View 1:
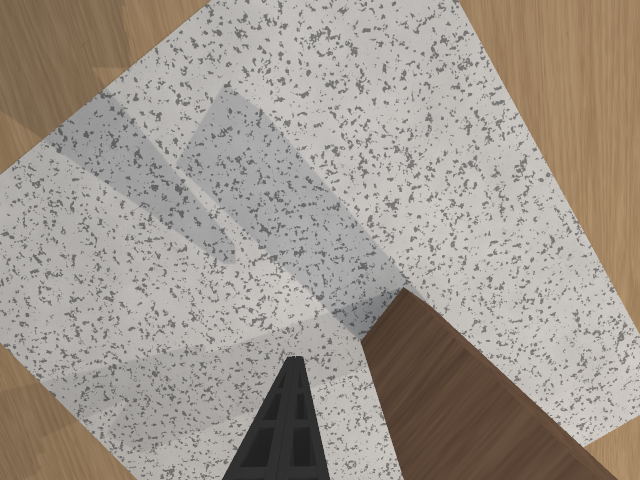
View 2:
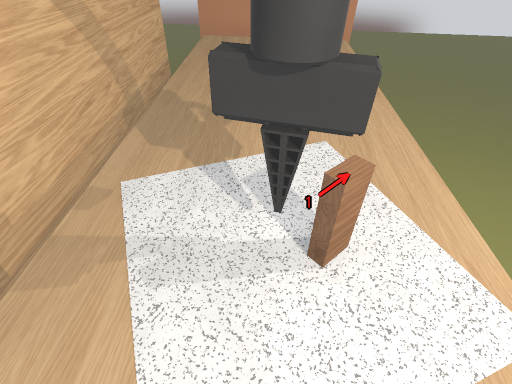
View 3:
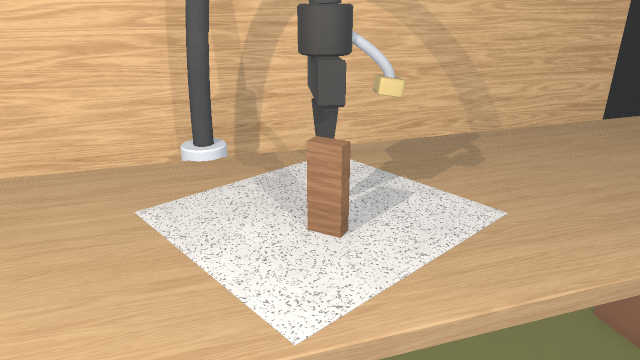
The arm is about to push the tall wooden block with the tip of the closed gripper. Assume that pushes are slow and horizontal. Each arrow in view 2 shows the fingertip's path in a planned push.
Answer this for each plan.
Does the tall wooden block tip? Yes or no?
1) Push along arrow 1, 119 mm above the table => Yes
